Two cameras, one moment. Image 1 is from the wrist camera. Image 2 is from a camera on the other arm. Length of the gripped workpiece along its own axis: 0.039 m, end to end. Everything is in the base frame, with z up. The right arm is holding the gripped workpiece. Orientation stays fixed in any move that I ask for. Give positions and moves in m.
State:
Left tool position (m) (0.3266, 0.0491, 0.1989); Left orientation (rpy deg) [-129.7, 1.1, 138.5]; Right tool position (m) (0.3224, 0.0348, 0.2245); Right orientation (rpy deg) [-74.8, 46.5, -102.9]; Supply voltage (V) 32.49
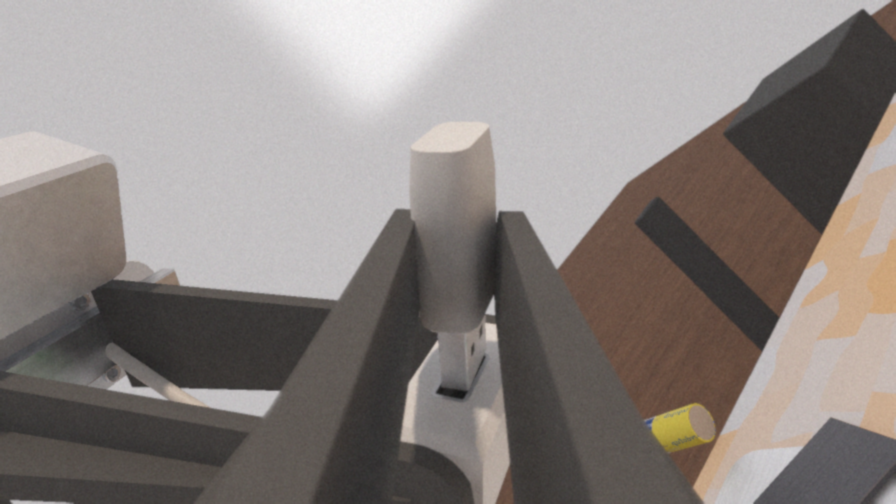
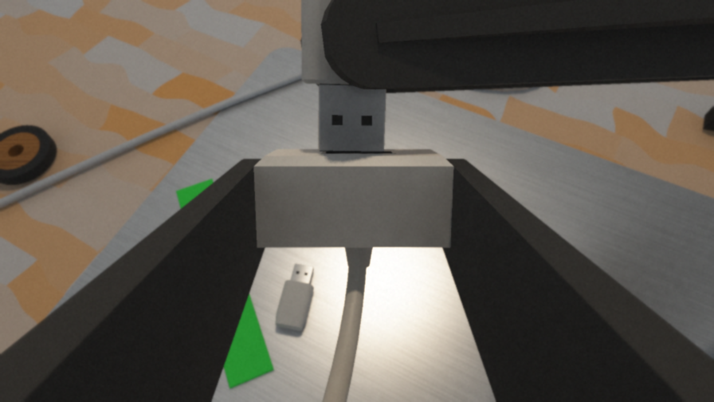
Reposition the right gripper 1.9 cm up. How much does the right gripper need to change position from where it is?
(0.0000, 0.0000, 0.0190)
